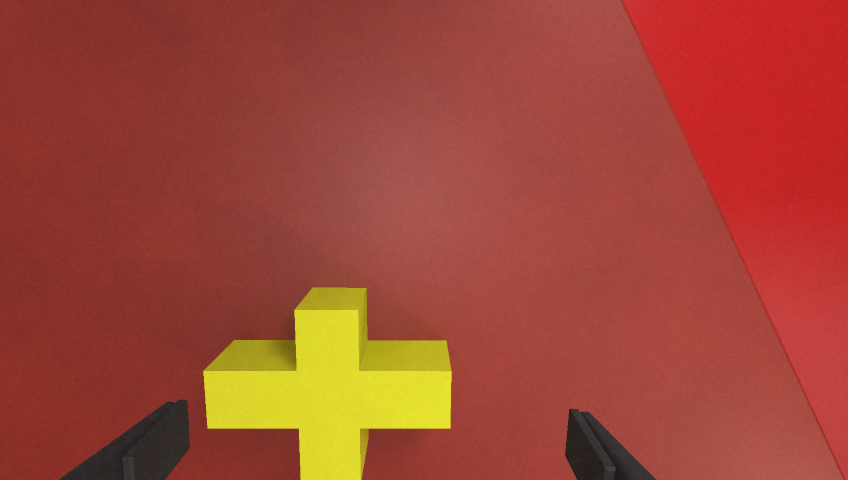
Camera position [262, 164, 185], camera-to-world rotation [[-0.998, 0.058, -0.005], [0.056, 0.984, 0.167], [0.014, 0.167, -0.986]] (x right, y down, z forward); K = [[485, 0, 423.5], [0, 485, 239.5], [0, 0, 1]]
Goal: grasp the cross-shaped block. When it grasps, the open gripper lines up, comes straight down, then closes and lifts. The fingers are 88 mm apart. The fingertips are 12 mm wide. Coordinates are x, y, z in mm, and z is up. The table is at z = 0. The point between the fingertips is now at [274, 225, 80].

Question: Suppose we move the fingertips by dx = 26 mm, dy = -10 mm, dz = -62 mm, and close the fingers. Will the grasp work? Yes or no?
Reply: Yes

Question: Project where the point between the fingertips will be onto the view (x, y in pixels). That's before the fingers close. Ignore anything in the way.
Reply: [318, 311]

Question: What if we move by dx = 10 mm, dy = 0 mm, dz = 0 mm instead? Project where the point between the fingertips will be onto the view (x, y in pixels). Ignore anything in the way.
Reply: [336, 430]

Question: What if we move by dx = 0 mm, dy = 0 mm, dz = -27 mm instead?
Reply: [386, 376]

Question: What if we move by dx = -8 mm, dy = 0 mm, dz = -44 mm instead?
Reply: [413, 352]

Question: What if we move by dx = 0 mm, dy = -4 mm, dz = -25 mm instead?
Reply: [385, 366]

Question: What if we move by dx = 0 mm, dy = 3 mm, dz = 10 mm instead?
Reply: [377, 466]

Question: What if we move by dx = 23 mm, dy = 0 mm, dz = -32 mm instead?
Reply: [311, 374]
